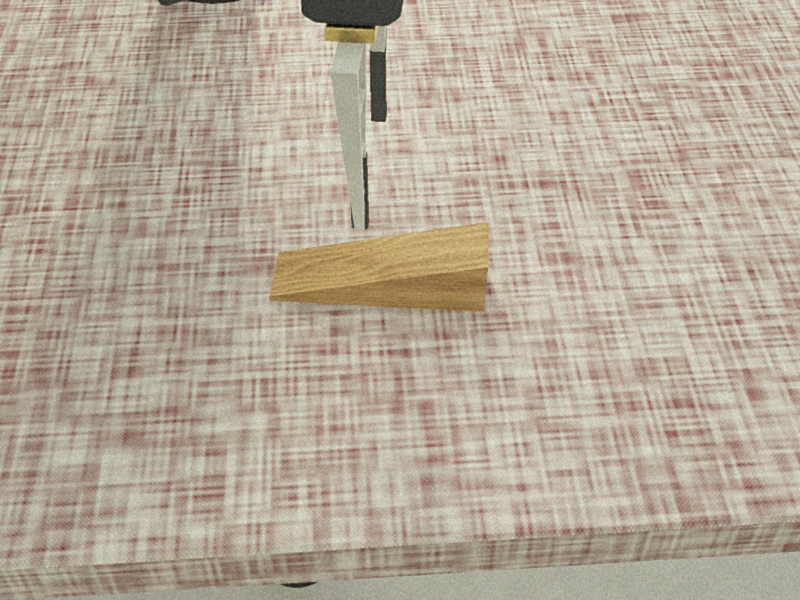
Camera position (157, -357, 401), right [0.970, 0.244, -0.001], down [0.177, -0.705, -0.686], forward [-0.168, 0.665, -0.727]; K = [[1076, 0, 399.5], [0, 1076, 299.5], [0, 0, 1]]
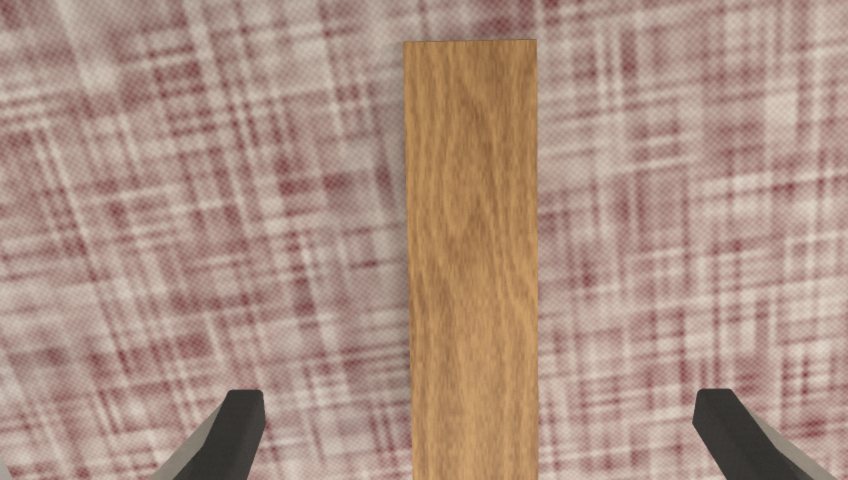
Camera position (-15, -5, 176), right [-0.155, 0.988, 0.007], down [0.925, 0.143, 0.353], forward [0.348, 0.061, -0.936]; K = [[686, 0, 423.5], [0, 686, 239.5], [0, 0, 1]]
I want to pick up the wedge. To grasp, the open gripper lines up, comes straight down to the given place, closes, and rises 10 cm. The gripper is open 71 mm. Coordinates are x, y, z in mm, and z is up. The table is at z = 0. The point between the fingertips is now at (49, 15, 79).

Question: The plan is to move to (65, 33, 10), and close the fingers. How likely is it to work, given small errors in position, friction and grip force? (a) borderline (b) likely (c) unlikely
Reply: b
